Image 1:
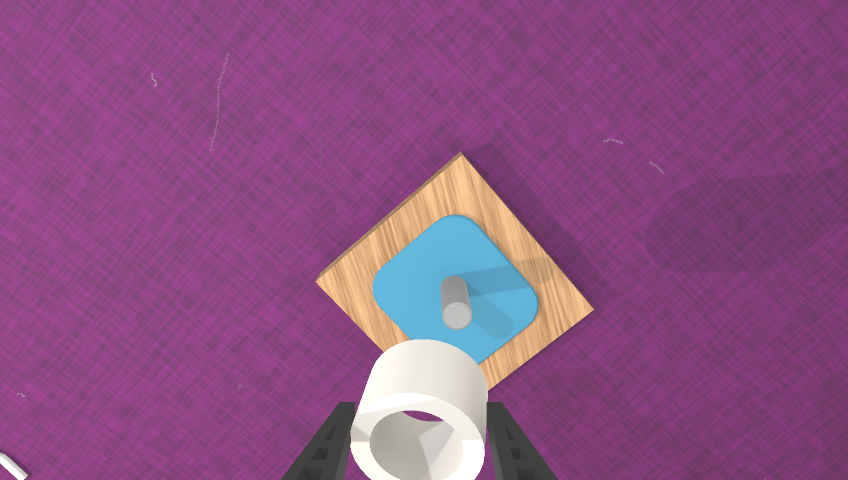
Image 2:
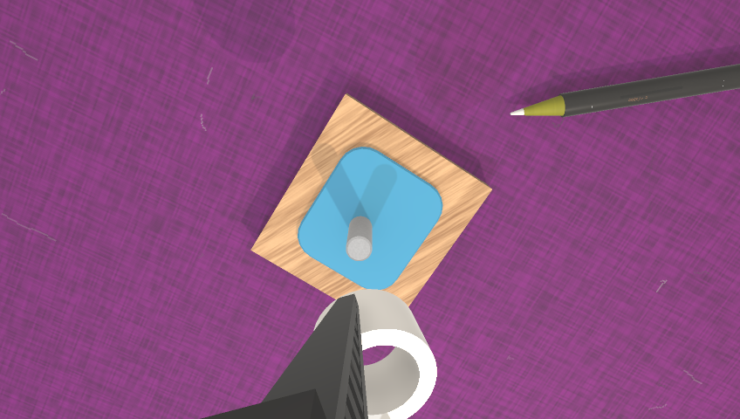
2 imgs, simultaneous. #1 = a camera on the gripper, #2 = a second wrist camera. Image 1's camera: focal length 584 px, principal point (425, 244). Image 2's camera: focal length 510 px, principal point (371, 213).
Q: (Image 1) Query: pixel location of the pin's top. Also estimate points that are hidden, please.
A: (457, 316)
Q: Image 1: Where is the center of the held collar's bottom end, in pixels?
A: (428, 388)
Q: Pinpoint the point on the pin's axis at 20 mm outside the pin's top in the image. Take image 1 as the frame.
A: (461, 342)
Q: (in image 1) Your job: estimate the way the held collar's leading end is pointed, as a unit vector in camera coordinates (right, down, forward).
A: [0.13, -0.41, 0.90]
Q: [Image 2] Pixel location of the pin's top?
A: (358, 249)
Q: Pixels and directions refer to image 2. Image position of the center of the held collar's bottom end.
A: (364, 335)
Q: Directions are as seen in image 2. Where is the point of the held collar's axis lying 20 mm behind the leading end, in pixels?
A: (379, 379)
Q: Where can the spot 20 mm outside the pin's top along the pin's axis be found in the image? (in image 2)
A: (357, 269)
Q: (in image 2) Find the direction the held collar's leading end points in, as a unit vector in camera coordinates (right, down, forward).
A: [-0.19, -0.34, 0.92]
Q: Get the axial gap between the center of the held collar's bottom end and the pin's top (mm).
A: 47 mm
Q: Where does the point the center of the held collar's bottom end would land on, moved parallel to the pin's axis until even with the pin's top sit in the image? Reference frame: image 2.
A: (366, 273)
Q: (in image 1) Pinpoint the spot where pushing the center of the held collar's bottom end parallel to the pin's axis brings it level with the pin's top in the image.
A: (427, 316)
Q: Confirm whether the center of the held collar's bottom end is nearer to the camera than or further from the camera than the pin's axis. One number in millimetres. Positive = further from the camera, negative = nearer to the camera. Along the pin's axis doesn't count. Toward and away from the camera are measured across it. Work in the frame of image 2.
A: 9
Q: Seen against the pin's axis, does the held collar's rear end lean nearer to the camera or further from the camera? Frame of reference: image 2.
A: further
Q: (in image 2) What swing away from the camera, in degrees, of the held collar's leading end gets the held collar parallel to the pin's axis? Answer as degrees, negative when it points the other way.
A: 4
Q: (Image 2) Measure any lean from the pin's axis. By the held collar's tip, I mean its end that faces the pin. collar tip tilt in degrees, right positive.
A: -11
